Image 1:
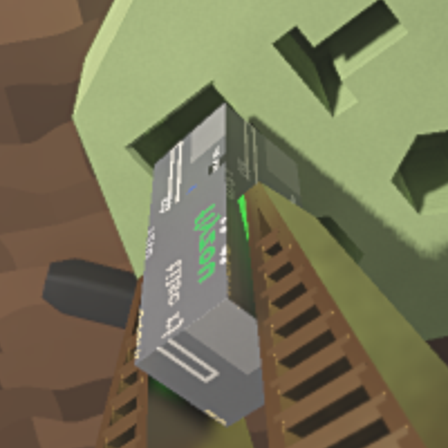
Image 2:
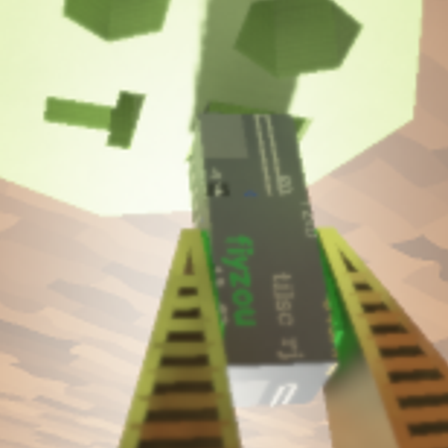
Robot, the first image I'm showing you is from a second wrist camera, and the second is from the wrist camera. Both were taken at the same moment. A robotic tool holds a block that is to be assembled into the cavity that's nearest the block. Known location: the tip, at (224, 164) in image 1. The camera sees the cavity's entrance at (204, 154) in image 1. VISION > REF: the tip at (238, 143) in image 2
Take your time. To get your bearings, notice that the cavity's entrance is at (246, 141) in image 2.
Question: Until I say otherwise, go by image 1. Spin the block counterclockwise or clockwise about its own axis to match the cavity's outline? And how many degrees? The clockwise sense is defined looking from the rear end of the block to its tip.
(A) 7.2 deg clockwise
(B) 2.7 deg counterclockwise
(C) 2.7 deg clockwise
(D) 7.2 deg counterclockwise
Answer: A

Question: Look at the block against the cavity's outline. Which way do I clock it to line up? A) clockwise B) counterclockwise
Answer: A

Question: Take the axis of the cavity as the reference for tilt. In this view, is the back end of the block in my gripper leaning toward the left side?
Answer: Yes

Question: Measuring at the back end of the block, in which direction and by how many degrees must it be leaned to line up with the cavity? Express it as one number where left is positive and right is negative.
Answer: -3.0°

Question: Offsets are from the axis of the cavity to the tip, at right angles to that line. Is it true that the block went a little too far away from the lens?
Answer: Yes

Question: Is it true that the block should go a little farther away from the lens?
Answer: No

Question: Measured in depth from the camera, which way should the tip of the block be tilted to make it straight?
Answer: Away from the camera

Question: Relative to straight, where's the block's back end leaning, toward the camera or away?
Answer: It's leaning away from the camera.
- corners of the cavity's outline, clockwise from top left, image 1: (130, 148), (212, 86), (277, 159), (196, 216)
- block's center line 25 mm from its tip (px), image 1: (225, 245)
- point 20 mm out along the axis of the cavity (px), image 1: (207, 206)
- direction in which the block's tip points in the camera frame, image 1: [0.11, -0.60, 0.79]
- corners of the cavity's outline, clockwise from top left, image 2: (212, 104), (307, 121), (276, 174), (189, 160)
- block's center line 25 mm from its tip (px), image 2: (253, 248)
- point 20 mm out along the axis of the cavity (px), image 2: (247, 222)
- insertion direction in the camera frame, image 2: [0.06, -0.86, 0.51]
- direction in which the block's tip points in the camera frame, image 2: [-0.04, -0.84, 0.54]
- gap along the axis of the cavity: 0.0032 m
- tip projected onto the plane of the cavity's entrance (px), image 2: (238, 131)
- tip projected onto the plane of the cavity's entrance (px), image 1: (223, 156)

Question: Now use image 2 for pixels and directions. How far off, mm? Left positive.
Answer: 1.7 mm

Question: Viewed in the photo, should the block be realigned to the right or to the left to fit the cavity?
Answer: Right
